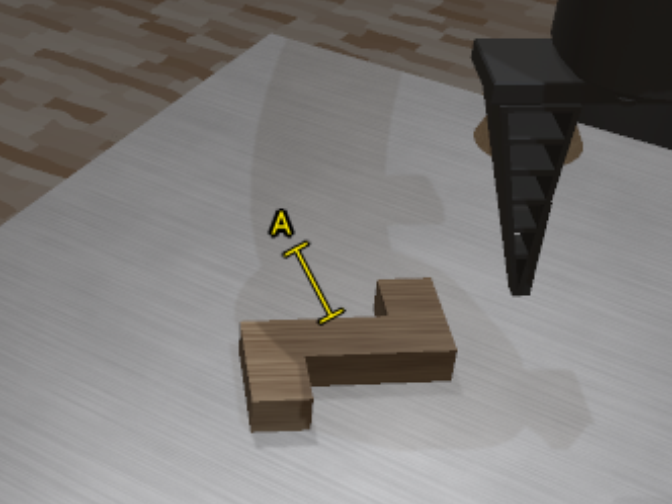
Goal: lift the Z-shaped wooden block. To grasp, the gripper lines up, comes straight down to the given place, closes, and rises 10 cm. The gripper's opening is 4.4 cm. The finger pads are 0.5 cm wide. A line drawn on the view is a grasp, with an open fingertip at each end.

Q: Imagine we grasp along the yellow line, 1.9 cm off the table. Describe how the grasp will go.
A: The fingers miss it, and close on air.
